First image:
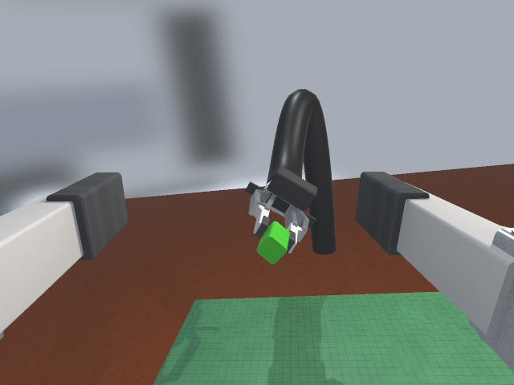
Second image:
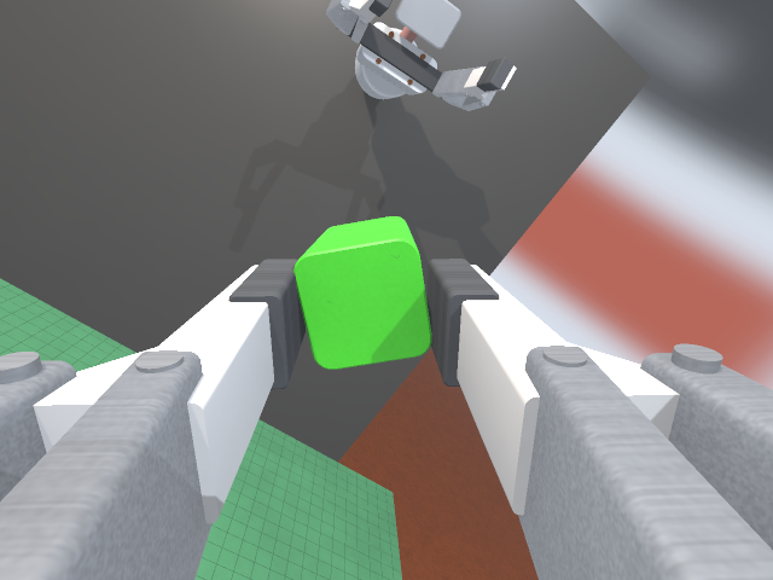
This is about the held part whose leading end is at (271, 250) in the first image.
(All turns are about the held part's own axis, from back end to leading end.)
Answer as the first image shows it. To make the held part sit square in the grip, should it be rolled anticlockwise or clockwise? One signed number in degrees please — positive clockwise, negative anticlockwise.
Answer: -10

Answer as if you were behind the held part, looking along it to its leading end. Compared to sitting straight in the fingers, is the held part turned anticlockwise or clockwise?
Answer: Anticlockwise

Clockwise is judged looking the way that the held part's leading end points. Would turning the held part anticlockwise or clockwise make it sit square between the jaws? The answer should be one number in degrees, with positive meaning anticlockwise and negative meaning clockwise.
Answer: -10
